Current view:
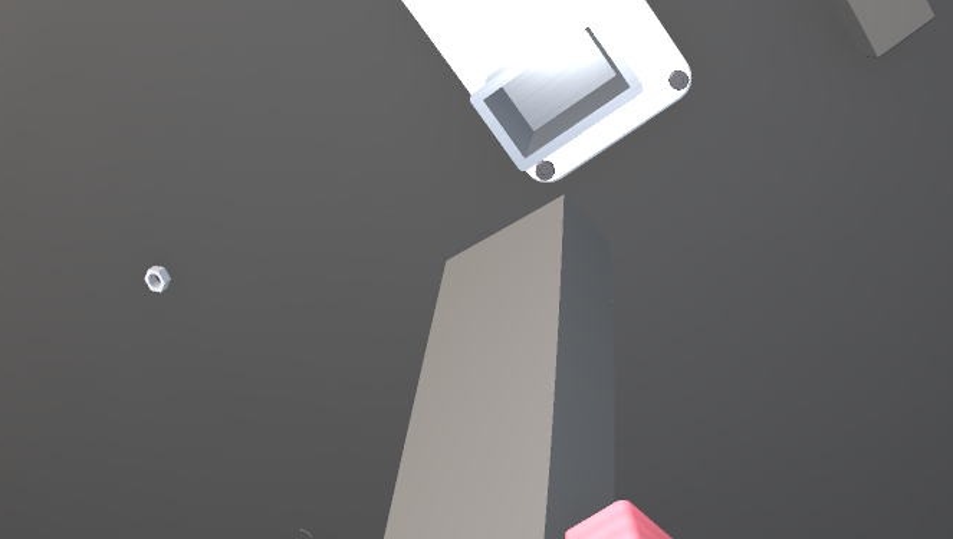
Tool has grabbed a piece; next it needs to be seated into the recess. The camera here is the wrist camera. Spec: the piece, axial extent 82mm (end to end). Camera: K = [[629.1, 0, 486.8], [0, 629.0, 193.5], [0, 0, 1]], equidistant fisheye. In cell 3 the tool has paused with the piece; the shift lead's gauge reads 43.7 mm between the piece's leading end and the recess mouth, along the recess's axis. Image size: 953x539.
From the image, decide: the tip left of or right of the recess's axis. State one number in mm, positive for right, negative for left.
-4

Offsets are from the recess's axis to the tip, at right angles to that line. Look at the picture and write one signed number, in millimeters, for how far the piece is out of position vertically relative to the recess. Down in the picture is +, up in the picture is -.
+24 mm

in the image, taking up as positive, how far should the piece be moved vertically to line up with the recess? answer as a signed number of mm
+24 mm

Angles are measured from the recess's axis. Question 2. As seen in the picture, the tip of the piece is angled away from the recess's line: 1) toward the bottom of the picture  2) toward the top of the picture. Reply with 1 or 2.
2

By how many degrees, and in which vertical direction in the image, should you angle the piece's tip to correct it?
24° down

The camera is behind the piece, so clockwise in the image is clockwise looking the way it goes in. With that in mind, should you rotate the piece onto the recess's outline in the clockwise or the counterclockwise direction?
Rotate it in the clockwise direction.

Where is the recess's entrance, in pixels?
(556, 93)

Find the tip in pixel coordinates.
(526, 249)

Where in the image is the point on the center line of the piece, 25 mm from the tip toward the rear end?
(514, 360)

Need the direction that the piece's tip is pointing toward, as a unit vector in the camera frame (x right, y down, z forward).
[0.12, -0.63, 0.77]

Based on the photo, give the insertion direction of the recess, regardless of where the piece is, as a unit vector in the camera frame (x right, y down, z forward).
[0.12, -0.25, 0.96]

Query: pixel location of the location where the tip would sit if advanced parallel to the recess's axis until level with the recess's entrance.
(537, 190)
